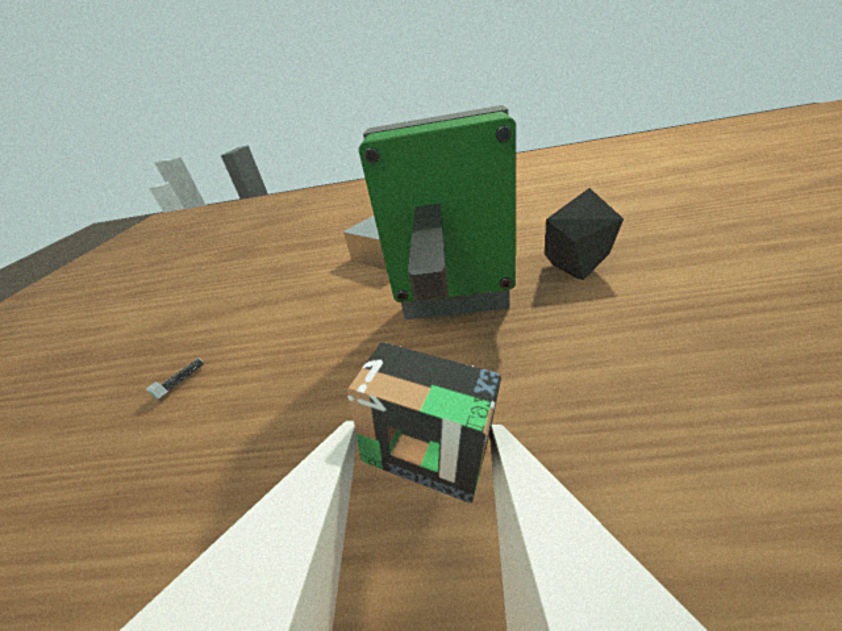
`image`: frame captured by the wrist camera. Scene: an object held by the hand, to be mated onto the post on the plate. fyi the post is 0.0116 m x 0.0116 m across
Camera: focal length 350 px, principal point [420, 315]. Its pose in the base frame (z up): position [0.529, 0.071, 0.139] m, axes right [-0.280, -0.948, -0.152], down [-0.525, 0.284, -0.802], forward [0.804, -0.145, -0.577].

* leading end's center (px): [436, 397]
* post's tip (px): [428, 285]
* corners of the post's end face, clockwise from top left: [412, 275], [441, 271], [444, 296], [416, 299]
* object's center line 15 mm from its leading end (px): [414, 446]
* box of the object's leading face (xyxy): [379, 340, 502, 448]
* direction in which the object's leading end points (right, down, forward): [0.36, -0.58, 0.73]
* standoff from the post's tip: 34.8 mm
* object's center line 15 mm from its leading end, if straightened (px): [436, 448]
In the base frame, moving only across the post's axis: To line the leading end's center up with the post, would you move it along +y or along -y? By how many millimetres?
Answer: +y, 0.2 mm
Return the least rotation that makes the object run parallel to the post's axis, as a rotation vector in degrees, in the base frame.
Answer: [0, -1, 20]
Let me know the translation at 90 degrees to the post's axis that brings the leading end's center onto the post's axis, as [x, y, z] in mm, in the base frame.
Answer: [0.1, 0.2, 13.2]
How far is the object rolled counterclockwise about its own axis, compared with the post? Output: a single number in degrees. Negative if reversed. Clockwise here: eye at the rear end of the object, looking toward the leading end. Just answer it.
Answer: -9
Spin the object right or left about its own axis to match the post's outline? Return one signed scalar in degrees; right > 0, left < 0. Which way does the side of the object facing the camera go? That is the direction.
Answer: -9
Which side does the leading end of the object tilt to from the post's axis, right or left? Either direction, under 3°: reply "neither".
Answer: right
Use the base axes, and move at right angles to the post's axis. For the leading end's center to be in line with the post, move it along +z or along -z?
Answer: +z
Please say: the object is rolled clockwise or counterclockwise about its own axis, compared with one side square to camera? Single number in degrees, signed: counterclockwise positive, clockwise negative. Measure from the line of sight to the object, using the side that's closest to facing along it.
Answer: 13
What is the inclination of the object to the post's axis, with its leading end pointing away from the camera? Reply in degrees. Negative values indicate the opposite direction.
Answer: -2
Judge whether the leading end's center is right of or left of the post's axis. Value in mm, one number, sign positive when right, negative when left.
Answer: 1.9
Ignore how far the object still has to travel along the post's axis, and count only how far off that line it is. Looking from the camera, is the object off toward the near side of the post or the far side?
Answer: Far side
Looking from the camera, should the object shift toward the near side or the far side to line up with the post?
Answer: Near side
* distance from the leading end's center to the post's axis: 13.2 mm
